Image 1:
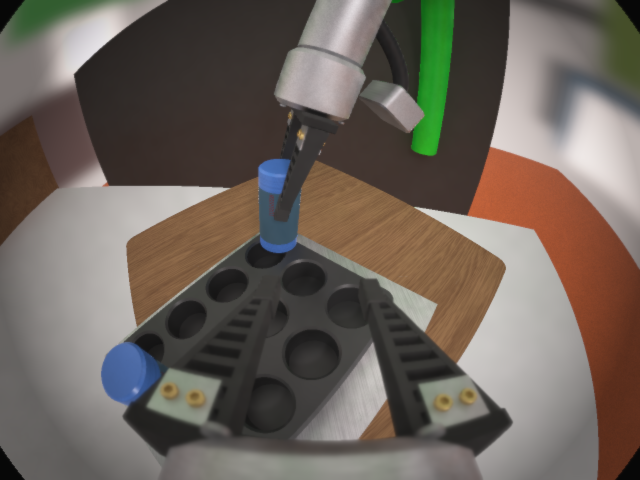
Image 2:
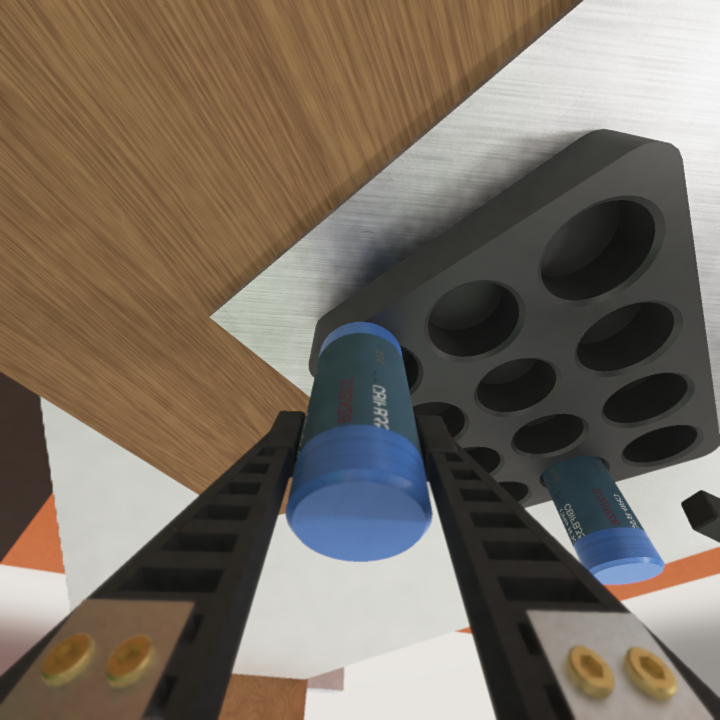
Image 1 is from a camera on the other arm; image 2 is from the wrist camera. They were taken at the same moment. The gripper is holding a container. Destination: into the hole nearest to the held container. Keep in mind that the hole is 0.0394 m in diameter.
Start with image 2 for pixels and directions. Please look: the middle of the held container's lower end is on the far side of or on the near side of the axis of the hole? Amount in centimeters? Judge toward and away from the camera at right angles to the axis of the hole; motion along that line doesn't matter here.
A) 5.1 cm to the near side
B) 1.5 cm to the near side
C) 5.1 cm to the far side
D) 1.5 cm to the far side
B
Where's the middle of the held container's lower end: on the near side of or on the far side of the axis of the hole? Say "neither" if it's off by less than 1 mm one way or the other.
Near side
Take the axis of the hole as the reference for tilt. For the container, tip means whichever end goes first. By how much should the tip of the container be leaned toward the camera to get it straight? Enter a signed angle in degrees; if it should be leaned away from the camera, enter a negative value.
9.0°
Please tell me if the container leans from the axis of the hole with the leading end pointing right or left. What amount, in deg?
Left, 0.4 deg
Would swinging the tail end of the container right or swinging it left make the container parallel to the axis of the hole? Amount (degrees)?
Left, 0.4 deg
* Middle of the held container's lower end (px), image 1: (278, 241)
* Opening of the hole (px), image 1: (265, 252)
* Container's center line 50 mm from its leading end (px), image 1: (279, 199)
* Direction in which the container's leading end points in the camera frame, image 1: [-0.13, 0.76, 0.63]
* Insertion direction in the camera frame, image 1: [0.03, 0.74, 0.67]
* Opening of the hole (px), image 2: (379, 376)
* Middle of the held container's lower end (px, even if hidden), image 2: (360, 357)
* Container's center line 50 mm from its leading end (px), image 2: (360, 433)
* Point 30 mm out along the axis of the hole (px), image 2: (382, 424)
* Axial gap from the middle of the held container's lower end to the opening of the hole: 0.3 cm
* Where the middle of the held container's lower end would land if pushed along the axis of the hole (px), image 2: (360, 353)
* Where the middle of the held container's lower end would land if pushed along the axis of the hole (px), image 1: (278, 243)
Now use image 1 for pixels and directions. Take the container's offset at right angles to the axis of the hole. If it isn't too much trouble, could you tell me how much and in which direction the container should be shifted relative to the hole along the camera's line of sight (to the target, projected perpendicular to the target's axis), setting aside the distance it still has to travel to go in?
9 mm toward the camera
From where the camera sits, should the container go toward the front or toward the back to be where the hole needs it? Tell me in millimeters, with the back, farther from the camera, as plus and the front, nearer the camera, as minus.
-9 mm
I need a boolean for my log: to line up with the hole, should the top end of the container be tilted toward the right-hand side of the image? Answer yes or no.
no
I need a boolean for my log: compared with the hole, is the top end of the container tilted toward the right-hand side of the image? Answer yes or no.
yes
